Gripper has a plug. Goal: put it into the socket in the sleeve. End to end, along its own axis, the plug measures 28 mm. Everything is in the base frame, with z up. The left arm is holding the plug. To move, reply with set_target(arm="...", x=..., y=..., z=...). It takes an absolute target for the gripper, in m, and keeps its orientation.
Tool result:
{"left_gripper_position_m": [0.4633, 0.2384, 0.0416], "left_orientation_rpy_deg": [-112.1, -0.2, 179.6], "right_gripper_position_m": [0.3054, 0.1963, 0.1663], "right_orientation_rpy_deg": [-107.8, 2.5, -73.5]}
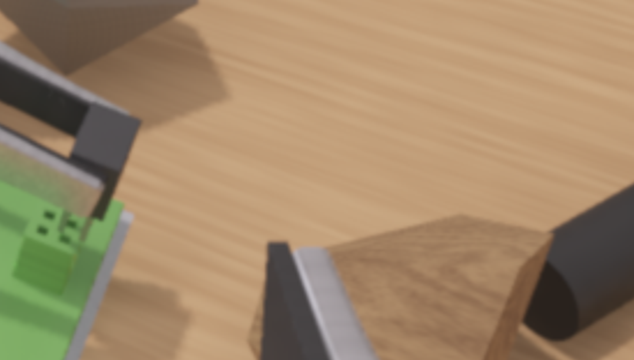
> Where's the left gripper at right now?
[0.4633, 0.2384, 0.0416]
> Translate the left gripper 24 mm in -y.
set_target(arm="left", x=0.4633, y=0.2144, z=0.0416)
